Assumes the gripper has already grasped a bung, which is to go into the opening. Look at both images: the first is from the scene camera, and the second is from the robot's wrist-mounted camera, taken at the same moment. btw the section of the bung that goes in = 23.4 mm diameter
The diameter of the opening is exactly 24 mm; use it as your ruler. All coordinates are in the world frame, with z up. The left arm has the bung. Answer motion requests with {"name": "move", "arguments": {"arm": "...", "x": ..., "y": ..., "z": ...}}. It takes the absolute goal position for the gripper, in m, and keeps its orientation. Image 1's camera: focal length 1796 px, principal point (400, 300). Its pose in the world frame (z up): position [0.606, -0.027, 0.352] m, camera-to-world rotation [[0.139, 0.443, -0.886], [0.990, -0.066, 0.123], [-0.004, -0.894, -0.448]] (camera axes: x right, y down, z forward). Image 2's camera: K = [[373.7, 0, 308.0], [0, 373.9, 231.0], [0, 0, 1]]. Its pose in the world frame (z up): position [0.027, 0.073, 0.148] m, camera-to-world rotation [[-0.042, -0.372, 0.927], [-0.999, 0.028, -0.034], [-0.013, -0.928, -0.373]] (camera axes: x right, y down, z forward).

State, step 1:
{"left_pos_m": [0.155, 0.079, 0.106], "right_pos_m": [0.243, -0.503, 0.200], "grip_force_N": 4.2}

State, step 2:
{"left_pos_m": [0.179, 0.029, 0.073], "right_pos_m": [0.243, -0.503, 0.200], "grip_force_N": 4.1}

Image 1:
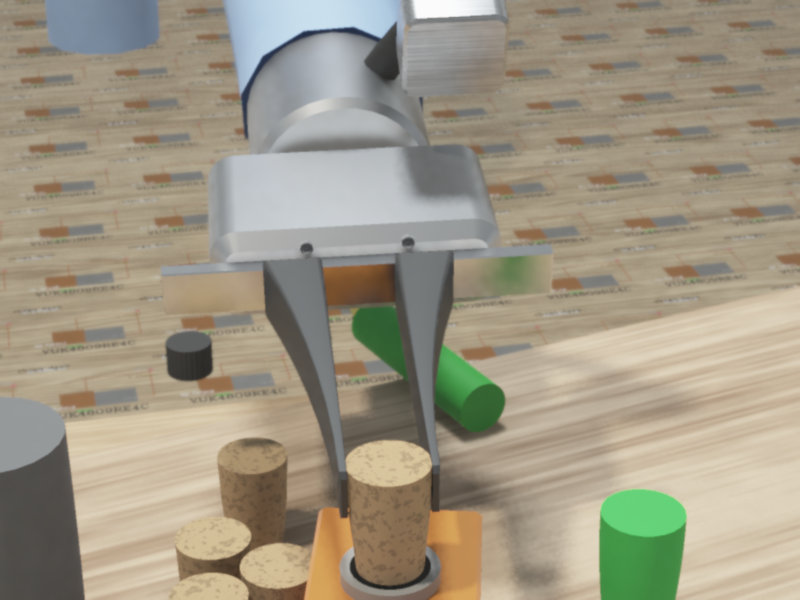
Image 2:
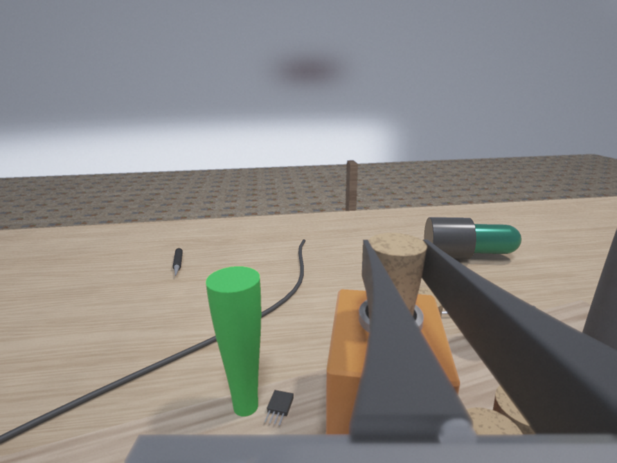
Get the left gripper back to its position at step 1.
{"name": "move", "arguments": {"arm": "left", "x": 0.155, "y": 0.079, "z": 0.106}}
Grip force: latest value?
4.1 N
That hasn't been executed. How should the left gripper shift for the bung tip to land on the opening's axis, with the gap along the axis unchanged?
{"name": "move", "arguments": {"arm": "left", "x": 0.179, "y": 0.029, "z": 0.073}}
